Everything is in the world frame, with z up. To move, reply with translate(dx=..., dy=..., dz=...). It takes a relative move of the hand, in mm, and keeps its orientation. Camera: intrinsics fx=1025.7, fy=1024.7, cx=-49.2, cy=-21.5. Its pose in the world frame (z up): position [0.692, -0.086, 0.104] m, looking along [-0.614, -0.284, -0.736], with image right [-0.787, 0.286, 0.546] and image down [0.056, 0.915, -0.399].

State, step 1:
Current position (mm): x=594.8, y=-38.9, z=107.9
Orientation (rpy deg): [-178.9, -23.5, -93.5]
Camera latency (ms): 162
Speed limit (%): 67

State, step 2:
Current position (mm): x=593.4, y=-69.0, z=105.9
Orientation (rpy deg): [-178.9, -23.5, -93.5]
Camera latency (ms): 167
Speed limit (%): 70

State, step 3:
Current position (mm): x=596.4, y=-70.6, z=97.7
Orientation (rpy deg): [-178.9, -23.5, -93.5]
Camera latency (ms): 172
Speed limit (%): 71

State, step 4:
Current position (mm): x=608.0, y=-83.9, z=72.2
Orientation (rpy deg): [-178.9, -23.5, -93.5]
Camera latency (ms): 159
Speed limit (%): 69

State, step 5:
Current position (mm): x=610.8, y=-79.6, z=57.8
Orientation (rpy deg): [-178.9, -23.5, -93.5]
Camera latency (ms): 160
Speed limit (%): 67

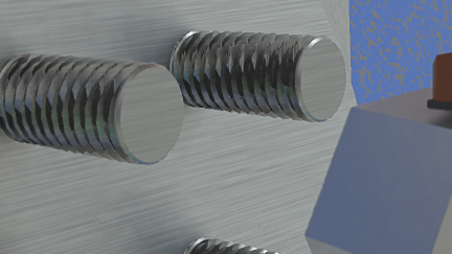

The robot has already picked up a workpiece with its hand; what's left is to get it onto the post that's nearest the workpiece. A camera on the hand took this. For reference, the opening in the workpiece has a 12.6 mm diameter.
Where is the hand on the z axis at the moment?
57.8 mm
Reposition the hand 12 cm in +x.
translate(dx=120.0, dy=0.0, dz=0.0)
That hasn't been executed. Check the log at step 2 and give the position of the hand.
x=593.4, y=-69.0, z=105.9
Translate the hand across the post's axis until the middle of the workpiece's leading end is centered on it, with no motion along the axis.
translate(dx=-7.4, dy=-3.2, dz=1.4)
